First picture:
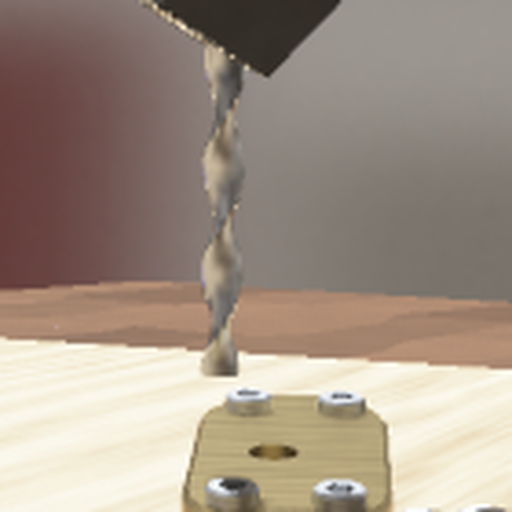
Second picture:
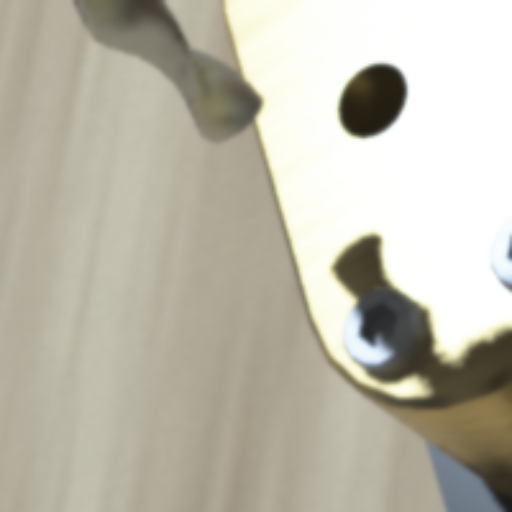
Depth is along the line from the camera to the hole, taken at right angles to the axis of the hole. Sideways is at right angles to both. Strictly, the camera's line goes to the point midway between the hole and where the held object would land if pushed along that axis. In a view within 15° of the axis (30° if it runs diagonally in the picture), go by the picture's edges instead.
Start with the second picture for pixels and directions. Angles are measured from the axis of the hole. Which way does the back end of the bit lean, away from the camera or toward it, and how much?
Away from the camera, 2 degrees.
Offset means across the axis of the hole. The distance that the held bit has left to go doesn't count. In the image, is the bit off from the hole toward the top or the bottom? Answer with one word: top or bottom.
bottom
